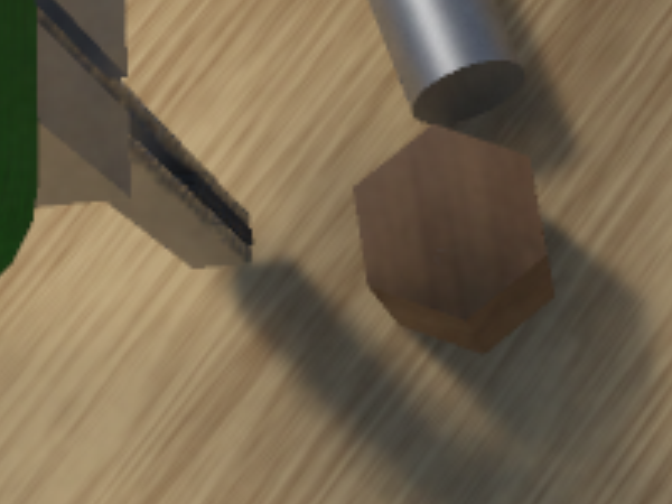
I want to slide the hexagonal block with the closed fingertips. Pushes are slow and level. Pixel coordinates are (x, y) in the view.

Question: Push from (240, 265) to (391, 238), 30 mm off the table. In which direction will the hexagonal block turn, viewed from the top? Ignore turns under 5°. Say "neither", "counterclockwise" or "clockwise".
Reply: neither

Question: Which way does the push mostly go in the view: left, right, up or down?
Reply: right
